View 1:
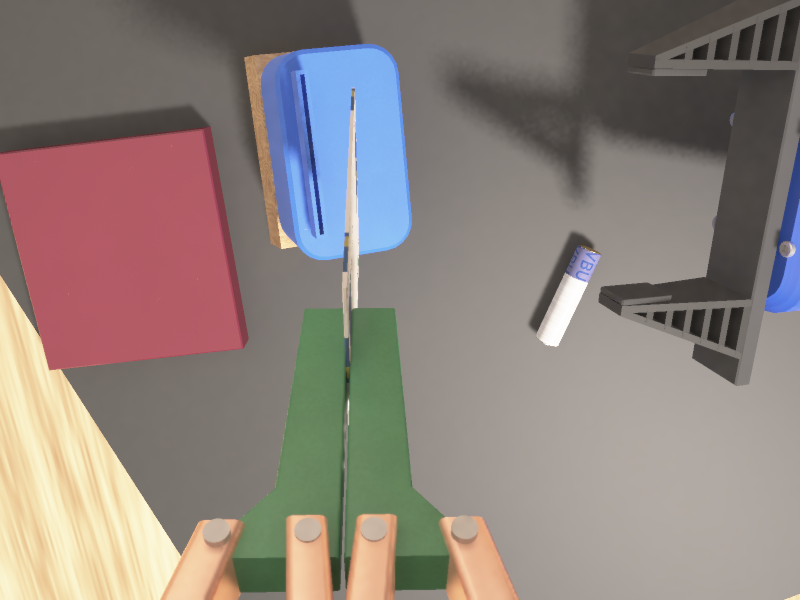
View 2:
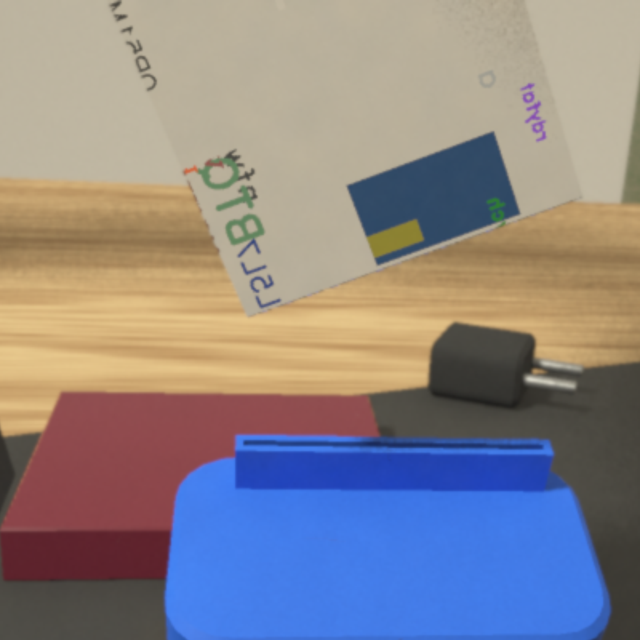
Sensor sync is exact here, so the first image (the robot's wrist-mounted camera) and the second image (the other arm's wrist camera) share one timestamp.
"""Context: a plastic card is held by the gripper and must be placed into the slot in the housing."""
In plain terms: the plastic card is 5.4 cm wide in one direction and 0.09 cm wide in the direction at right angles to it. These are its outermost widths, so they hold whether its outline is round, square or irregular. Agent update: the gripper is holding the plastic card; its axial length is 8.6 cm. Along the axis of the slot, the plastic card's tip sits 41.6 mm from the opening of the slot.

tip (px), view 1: [355, 172]
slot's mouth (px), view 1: [312, 156]
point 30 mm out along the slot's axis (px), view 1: [331, 164]
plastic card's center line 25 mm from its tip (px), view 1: [354, 221]
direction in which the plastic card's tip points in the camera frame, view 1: [-0.02, -0.65, 0.76]
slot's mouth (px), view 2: [396, 444]
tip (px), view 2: [412, 258]
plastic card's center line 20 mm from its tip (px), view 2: [365, 132]
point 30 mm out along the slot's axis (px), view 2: [415, 306]
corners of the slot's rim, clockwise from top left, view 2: [248, 439], [538, 444], [540, 449], [248, 445]
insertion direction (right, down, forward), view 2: [-0.10, 0.78, 0.62]
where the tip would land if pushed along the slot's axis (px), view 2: [386, 461]
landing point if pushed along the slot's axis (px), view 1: [325, 161]
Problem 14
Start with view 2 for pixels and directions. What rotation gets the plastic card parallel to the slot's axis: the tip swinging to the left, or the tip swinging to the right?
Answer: left
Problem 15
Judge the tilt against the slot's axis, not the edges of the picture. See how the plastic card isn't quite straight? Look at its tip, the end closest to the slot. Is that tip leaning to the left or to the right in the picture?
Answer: Right
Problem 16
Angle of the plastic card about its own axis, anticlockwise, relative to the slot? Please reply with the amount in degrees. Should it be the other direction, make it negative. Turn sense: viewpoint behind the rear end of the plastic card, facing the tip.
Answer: -2
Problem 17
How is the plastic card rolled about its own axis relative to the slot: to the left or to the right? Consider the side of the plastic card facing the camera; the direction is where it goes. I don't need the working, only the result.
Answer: left
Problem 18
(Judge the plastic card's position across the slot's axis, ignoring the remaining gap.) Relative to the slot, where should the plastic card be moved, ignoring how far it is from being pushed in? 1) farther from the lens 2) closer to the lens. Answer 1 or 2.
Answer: 1
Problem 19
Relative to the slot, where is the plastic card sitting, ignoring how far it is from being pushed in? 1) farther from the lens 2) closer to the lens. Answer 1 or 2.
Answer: 2
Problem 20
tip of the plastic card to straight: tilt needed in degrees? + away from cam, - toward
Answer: +14°
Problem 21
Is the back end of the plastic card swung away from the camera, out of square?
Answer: Yes
